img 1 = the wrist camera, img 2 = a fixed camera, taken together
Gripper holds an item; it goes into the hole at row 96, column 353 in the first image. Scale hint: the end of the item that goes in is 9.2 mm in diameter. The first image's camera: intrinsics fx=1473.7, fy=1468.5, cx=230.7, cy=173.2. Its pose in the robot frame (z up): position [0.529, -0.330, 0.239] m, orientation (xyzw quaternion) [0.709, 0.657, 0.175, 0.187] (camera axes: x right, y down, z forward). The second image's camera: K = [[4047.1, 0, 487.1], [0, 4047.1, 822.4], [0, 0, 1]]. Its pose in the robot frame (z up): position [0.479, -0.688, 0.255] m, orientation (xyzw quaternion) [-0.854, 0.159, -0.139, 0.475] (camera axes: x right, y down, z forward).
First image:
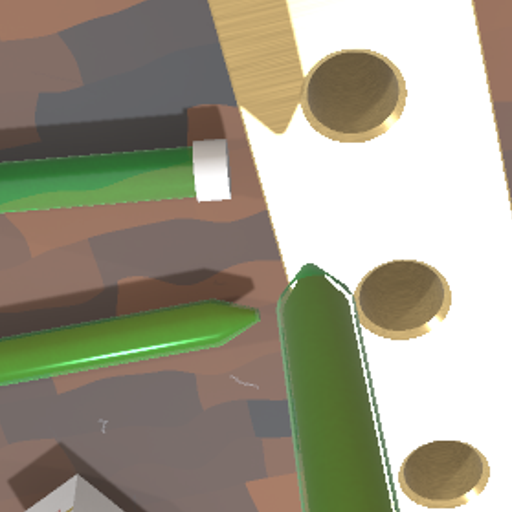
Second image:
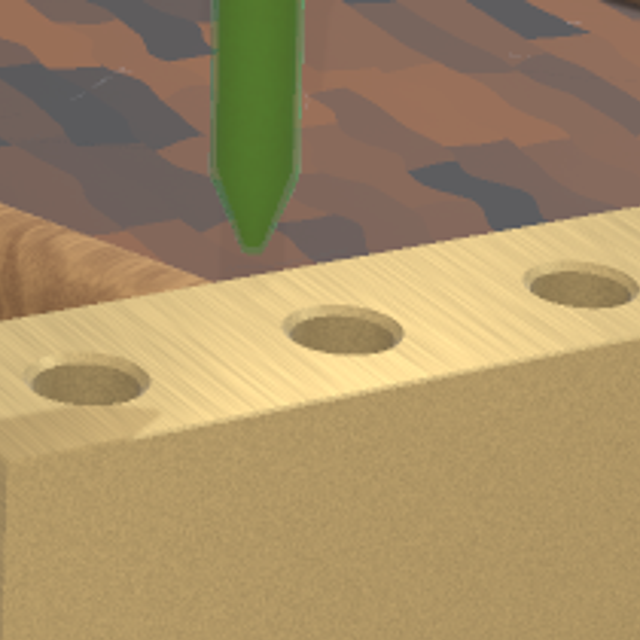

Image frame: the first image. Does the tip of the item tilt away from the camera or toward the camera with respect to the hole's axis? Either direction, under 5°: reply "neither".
neither
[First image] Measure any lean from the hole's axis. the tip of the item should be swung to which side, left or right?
right
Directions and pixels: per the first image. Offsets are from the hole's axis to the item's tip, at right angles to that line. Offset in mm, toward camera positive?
-15 mm
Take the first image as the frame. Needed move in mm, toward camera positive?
15 mm
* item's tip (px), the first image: (309, 270)
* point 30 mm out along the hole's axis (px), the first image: (374, 221)
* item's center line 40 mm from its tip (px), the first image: (346, 489)
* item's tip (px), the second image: (252, 250)
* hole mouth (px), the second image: (86, 378)
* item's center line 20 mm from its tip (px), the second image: (256, 64)
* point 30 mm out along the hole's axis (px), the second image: (97, 109)
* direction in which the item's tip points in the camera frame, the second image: [-0.05, 0.87, 0.48]
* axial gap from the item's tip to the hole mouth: 16 mm
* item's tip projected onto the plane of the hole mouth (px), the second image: (244, 392)
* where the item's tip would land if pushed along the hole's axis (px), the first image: (303, 202)
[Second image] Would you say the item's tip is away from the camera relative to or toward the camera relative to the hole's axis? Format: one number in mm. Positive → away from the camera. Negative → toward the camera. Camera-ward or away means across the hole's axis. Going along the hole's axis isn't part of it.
-1
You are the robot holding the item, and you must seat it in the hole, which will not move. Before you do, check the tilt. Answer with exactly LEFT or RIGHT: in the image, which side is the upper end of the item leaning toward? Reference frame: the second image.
LEFT
